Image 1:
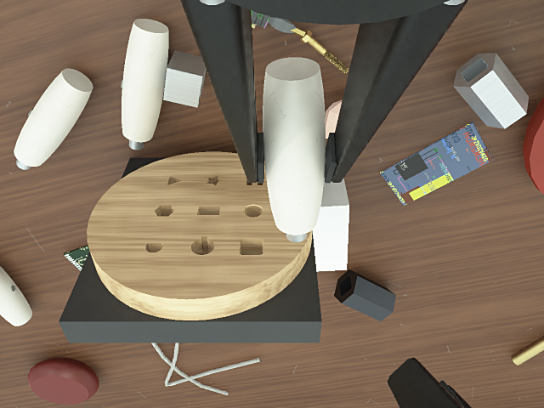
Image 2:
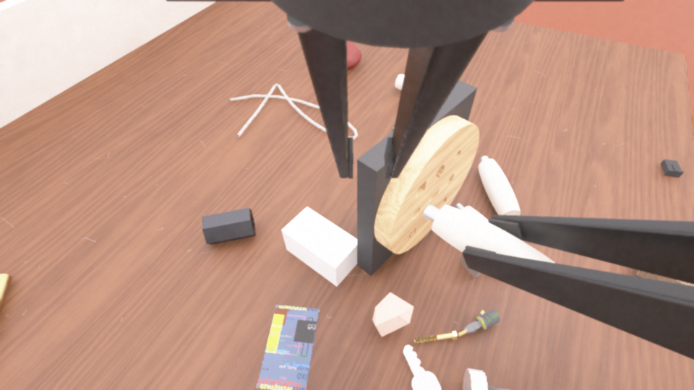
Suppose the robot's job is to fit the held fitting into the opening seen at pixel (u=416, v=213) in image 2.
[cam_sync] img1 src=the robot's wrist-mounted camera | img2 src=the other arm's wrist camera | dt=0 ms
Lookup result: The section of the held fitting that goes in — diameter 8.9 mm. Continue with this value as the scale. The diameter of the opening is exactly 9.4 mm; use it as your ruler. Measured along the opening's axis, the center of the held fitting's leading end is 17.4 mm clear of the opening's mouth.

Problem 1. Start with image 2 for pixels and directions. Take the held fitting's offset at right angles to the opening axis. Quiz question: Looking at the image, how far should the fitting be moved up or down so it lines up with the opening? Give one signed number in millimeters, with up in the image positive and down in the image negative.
-5 mm

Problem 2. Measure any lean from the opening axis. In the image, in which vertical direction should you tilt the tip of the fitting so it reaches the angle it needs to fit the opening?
Up

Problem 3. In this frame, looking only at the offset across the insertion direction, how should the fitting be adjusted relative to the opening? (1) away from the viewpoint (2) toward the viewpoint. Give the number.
1

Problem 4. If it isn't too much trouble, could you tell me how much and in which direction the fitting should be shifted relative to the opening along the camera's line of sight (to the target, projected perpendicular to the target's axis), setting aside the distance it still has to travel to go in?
42 mm away from the camera
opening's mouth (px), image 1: [253, 210]
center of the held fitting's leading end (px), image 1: [296, 235]
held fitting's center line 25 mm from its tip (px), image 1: [295, 191]
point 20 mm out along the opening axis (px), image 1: [252, 179]
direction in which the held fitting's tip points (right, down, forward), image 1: [0.05, 0.76, 0.65]
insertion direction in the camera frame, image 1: [0.00, 0.77, 0.63]
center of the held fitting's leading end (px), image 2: [426, 210]
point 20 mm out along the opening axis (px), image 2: [438, 227]
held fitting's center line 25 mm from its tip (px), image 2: [462, 230]
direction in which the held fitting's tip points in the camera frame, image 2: [-0.77, -0.46, 0.44]
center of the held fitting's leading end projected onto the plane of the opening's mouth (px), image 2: [404, 196]
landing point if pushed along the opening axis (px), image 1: [295, 263]

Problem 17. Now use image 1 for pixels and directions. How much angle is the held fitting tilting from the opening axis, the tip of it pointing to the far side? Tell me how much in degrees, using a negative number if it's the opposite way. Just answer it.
2

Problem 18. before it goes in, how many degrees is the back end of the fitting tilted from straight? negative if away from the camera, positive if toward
+2°

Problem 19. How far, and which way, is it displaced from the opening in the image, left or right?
20 mm right

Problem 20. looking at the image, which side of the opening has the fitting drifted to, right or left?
right
